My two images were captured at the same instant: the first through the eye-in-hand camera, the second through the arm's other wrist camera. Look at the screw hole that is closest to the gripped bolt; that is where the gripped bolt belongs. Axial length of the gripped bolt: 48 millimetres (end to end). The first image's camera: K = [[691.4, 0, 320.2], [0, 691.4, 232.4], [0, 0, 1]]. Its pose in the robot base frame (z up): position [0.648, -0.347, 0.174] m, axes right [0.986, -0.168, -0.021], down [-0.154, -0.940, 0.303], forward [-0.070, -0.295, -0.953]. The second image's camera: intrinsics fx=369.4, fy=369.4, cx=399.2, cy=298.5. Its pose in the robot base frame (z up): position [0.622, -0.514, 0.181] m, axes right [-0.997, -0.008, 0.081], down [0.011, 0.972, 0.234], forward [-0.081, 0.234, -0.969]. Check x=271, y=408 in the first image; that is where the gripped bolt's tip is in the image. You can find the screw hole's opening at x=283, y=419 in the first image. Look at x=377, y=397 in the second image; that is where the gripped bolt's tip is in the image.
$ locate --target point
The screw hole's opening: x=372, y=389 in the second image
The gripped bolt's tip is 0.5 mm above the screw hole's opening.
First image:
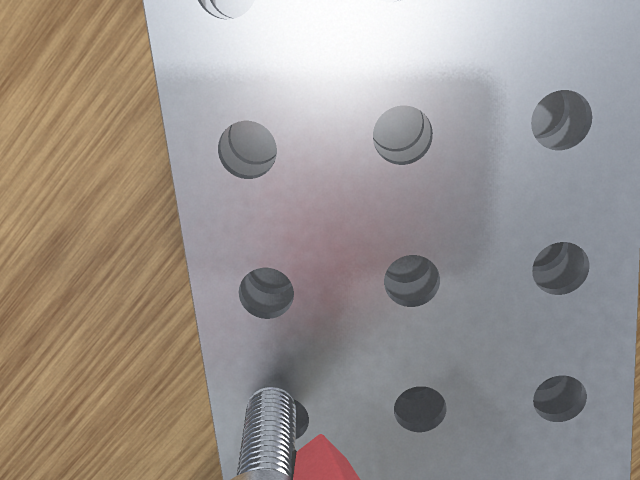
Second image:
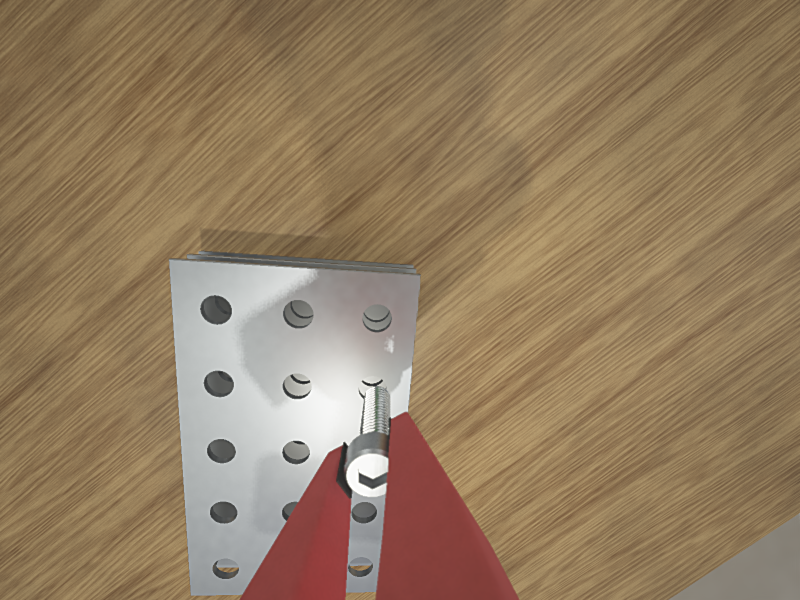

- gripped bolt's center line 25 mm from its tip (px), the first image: x=266, y=471
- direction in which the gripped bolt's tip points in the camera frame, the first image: [-0.03, -0.26, 0.96]
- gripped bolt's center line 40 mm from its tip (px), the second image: x=373, y=458
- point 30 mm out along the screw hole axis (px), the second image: x=373, y=427
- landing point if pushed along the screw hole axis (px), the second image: x=377, y=396
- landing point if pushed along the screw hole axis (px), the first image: x=271, y=407
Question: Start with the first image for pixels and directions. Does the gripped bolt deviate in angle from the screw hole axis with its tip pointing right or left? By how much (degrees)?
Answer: left, 2°
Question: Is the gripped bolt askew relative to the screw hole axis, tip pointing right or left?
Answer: left
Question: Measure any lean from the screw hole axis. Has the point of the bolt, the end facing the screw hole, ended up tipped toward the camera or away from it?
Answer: Away from it
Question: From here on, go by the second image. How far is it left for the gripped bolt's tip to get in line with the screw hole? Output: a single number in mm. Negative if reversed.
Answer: +2
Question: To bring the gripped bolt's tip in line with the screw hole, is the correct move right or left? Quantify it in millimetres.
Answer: left, 2 mm
